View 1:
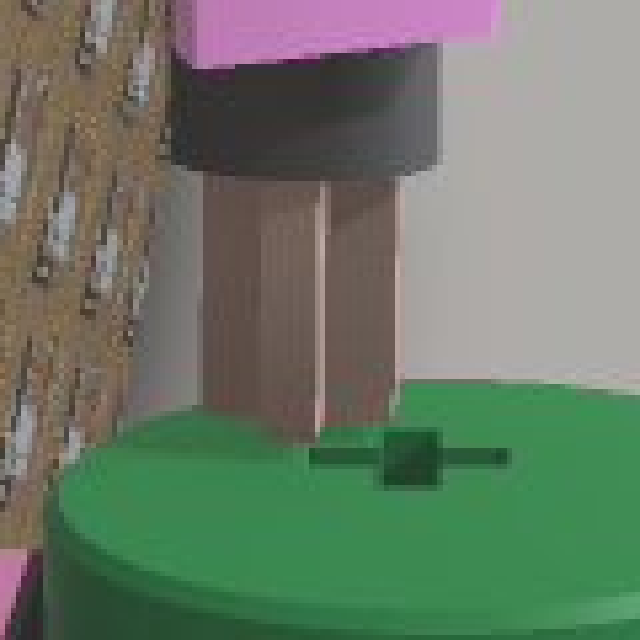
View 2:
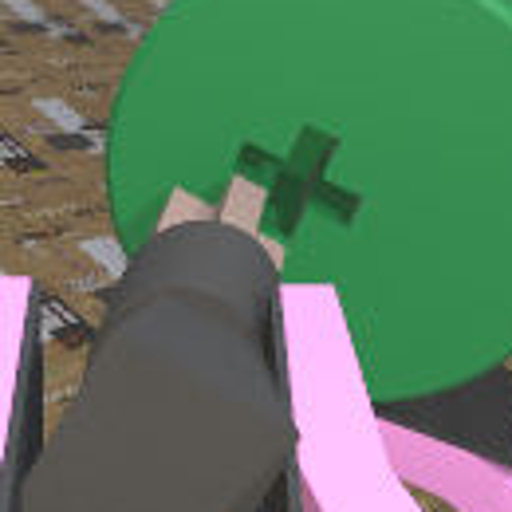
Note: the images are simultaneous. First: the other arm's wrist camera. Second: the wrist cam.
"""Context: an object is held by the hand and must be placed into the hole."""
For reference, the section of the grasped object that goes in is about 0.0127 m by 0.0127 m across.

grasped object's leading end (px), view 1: (300, 413)
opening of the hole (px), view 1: (408, 457)
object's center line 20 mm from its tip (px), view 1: (303, 115)
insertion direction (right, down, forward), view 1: [0.00, 0.99, 0.15]
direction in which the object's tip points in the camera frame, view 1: [-0.02, 0.99, 0.17]
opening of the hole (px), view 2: (295, 185)
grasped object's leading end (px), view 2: (222, 230)
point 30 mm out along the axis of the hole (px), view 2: (252, 322)
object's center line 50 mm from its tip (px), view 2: (134, 500)
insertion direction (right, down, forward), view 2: [0.23, -0.27, 0.94]
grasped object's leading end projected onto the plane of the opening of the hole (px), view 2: (225, 223)
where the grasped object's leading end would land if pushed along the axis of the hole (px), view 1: (300, 436)
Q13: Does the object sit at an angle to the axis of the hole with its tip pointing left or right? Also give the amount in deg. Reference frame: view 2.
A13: left, 1°
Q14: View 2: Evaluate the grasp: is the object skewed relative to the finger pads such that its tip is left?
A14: no
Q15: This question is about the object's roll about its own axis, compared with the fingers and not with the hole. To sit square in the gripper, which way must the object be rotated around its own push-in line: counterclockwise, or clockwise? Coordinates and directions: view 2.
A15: It must be rotated counterclockwise, by 26 degrees.
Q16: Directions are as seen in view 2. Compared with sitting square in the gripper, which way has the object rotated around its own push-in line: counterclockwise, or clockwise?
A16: It has rotated clockwise, by 26 degrees.
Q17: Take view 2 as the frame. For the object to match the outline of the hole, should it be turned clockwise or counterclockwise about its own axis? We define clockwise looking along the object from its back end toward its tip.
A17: counterclockwise
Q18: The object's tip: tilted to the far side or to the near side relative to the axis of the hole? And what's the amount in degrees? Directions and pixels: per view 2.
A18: far side, 1°
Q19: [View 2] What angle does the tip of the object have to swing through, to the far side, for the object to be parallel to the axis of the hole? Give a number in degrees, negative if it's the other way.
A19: -1
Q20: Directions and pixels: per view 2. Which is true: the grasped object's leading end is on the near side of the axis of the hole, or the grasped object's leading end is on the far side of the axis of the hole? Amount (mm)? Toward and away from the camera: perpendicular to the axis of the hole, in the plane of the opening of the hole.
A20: far side, 6.7 mm
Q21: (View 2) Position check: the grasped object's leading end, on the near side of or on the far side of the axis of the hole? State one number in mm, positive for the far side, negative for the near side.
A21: 6.7
